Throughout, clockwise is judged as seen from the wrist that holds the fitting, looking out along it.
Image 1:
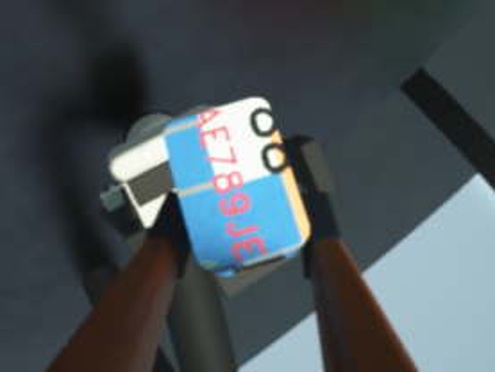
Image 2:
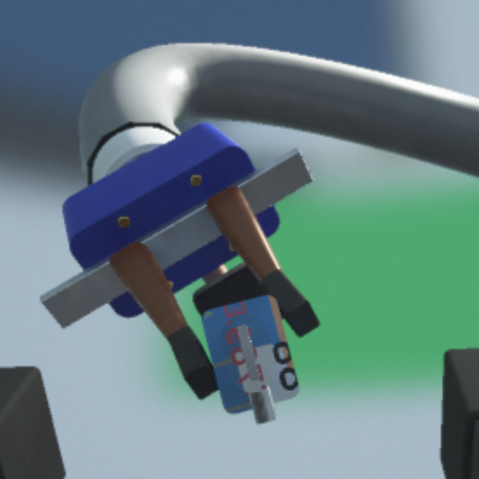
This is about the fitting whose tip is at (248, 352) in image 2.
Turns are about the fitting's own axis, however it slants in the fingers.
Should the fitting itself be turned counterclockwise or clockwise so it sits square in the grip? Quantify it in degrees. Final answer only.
Clockwise, 17°
